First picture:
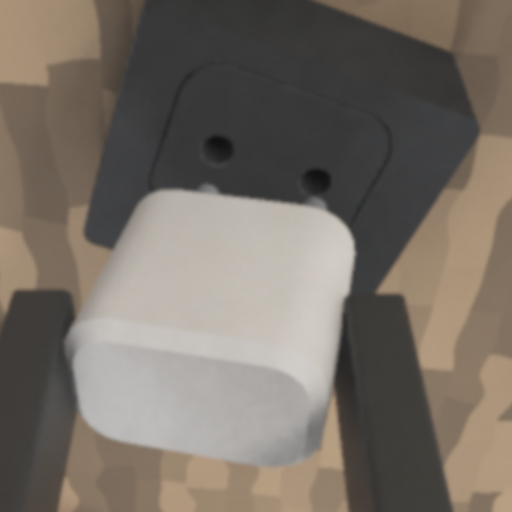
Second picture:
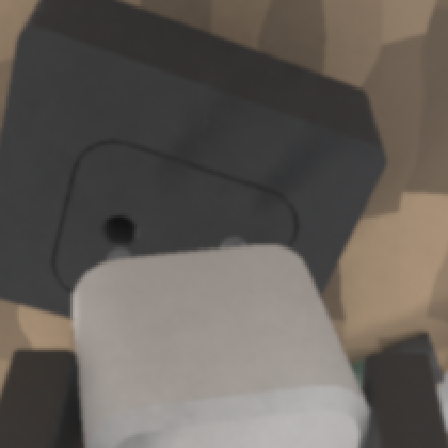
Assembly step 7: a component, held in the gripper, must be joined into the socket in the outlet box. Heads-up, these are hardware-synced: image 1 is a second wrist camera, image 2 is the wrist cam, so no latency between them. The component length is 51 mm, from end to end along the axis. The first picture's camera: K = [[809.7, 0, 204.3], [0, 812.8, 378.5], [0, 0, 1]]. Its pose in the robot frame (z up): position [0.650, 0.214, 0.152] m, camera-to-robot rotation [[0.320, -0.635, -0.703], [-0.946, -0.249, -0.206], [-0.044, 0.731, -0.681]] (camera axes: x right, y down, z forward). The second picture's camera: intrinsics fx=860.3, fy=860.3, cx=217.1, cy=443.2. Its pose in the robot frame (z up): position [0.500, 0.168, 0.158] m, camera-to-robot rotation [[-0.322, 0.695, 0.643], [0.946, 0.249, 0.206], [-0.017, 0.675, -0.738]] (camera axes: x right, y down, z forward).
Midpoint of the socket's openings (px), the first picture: (267, 167)
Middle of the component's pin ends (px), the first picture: (260, 200)
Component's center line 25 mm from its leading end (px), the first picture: (231, 286)
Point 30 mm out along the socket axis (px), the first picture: (269, 275)
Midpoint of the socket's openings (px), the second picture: (172, 247)
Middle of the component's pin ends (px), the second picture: (176, 252)
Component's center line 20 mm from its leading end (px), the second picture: (195, 324)
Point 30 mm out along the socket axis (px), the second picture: (161, 350)
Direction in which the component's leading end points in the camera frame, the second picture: [-0.17, -0.70, 0.70]
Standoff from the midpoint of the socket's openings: 6 mm
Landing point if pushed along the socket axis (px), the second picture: (178, 233)
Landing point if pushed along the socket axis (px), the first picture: (260, 180)
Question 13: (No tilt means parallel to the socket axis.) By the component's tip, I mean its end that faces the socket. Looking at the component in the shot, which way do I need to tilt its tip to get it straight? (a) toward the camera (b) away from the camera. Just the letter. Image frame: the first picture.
a
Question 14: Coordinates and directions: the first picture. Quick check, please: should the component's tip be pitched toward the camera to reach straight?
Yes
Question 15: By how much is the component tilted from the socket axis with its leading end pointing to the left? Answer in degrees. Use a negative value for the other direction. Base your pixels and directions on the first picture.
-11
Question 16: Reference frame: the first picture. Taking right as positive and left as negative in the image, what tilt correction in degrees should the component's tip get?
-11°
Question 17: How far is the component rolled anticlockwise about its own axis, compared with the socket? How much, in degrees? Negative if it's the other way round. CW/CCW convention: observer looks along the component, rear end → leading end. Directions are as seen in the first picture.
19
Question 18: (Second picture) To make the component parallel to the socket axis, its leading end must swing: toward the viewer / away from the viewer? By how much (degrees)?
Away, 1°
